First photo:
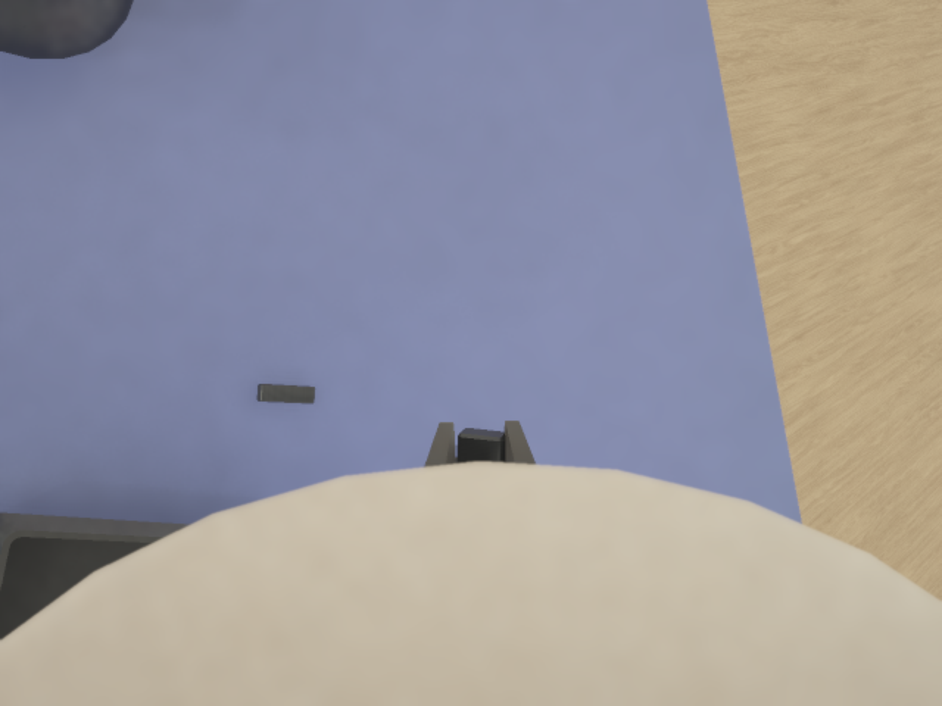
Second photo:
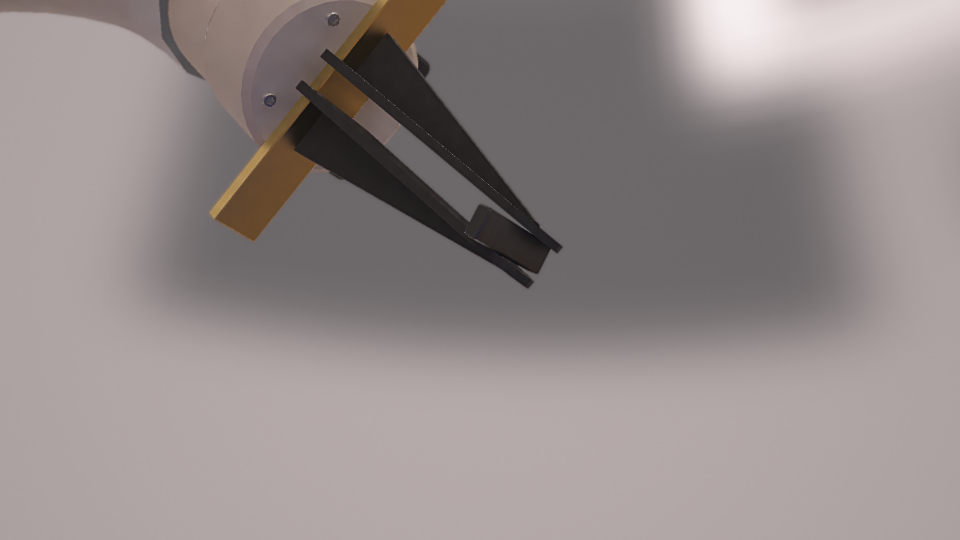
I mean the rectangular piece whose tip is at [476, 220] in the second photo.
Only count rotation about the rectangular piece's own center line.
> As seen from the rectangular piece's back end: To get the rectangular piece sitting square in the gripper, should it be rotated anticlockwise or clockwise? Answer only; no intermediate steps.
anticlockwise
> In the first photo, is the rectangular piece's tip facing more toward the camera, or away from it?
away
